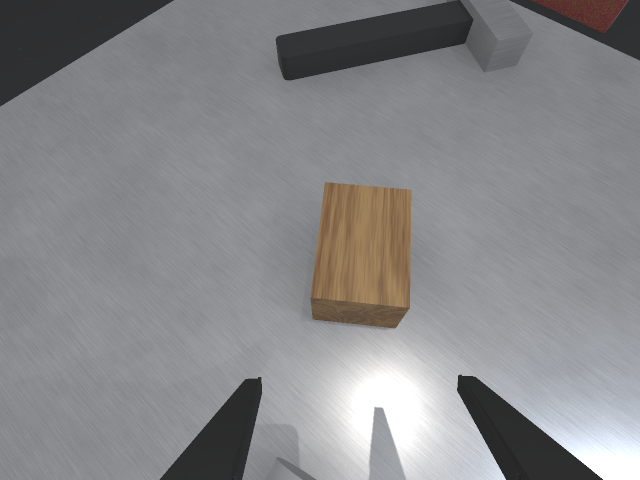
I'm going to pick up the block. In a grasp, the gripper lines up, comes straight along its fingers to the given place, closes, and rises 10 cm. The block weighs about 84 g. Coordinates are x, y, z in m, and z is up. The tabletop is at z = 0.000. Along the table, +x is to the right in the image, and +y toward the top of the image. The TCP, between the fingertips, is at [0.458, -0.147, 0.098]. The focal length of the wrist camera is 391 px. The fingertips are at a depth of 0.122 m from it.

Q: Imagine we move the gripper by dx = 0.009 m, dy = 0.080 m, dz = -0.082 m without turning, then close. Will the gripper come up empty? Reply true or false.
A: false

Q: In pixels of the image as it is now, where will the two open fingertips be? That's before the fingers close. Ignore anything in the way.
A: [306, 254] and [409, 253]

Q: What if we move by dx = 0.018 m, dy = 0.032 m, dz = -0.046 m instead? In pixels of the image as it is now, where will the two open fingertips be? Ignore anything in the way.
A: [321, 319] and [455, 317]
